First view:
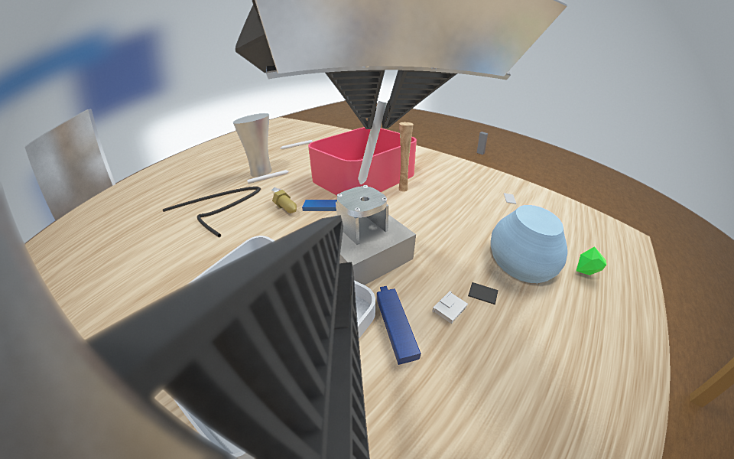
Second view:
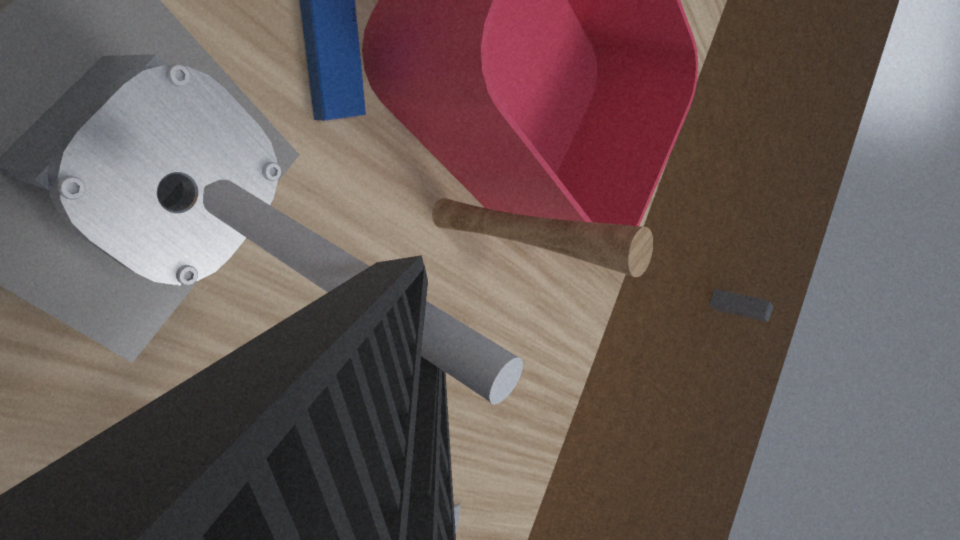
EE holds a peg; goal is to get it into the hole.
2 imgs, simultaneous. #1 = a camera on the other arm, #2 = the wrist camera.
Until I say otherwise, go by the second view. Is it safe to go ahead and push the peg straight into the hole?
Not yet. Tilt the peg's rear end 12° toward the top of the picture and 8° to the near side, pivoting on its tip. Shift the peg 2 mm toward the bottom of the picture and 2 mm to the far side. Then guide it straight in.

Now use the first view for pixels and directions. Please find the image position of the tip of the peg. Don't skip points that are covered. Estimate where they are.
[361, 183]

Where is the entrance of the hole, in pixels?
[364, 198]

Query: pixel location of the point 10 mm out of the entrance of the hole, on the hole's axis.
[364, 188]

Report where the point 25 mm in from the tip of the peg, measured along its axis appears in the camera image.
[368, 156]

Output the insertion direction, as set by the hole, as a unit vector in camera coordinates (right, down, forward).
[0.02, 0.80, 0.60]

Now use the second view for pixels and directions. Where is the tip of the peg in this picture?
[208, 189]

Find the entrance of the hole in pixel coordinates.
[178, 192]

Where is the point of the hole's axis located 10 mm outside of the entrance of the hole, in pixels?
[201, 199]

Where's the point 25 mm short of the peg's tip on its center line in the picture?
[290, 242]

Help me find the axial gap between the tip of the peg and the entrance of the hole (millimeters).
15

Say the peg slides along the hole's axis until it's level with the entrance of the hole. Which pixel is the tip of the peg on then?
[171, 180]

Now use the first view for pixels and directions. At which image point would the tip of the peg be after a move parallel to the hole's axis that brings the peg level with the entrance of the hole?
[361, 199]

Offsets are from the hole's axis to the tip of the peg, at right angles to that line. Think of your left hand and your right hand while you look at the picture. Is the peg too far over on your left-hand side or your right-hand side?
It's too far over on the left-hand side.

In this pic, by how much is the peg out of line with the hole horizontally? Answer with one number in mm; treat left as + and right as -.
+3 mm
